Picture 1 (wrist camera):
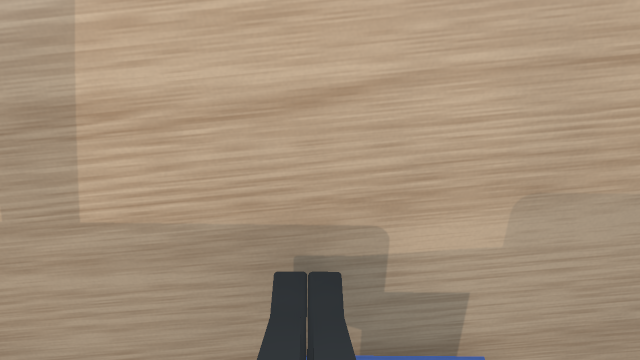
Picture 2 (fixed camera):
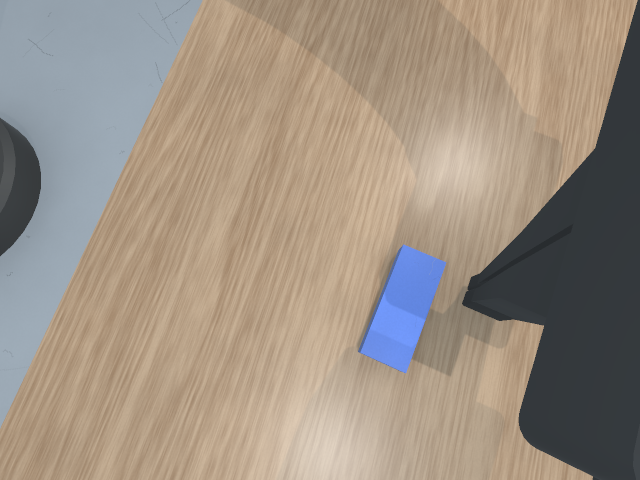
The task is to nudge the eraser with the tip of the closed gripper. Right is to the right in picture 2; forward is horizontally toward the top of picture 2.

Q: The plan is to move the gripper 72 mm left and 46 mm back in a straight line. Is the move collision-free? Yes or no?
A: No
